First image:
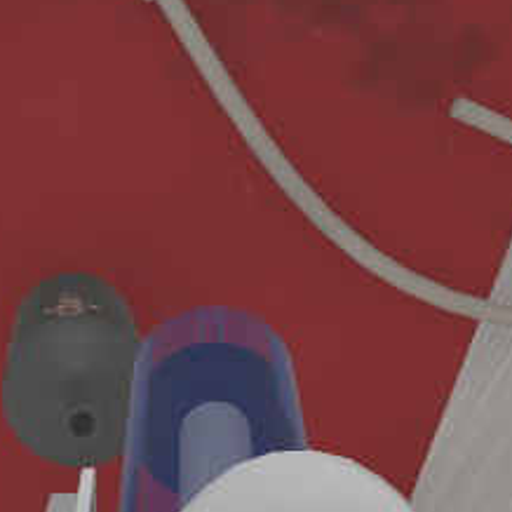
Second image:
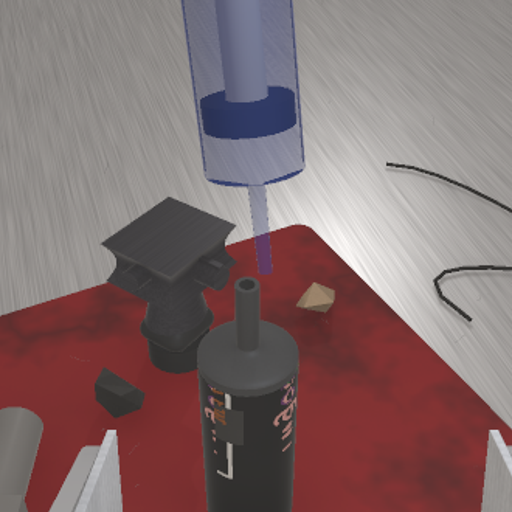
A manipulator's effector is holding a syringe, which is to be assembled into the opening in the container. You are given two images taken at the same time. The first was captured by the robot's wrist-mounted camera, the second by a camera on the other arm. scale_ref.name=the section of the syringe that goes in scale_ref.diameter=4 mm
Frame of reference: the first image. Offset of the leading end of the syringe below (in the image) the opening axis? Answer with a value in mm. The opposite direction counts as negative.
-24.0
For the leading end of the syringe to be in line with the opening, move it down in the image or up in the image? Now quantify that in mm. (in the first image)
Down, 24.0 mm
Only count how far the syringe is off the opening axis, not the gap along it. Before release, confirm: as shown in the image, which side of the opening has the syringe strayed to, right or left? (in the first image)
Right
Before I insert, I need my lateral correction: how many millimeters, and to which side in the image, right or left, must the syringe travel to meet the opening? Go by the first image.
19.6 mm, left
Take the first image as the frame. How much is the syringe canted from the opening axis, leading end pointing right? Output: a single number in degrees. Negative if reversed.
+6.0
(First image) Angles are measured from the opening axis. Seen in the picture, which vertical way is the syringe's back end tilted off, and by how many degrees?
Down, 13.1°
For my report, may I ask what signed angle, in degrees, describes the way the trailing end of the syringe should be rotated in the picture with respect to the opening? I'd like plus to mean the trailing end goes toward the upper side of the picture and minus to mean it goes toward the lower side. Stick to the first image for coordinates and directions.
+13.1°
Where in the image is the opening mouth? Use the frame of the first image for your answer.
[82, 424]
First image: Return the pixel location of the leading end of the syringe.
[210, 314]
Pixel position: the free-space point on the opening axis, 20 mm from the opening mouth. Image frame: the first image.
[85, 452]
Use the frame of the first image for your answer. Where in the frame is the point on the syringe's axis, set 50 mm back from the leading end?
[216, 470]
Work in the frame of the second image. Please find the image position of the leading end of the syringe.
[265, 271]
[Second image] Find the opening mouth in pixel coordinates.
[247, 284]
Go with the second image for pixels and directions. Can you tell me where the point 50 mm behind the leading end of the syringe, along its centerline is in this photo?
[242, 50]
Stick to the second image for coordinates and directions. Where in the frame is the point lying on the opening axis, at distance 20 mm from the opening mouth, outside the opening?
[246, 226]
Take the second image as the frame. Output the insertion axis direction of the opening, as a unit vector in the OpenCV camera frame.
[-0.02, 0.75, 0.66]
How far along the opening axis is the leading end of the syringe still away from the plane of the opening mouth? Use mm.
28.8 mm
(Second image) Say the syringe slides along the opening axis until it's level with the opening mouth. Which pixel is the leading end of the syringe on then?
[264, 360]
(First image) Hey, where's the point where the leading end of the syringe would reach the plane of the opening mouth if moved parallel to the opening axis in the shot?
[190, 290]
